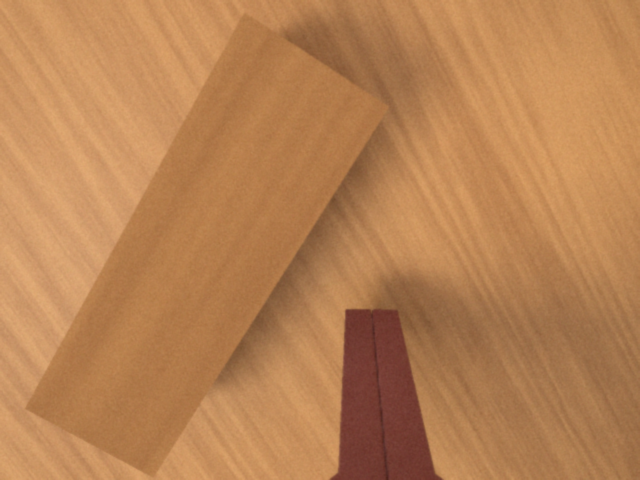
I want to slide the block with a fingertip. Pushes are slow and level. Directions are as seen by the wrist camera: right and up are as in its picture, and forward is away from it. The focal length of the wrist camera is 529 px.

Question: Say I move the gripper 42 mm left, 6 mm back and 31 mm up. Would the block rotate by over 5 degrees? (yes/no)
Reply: yes

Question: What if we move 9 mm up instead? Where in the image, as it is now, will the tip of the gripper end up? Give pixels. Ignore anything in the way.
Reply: [369, 295]
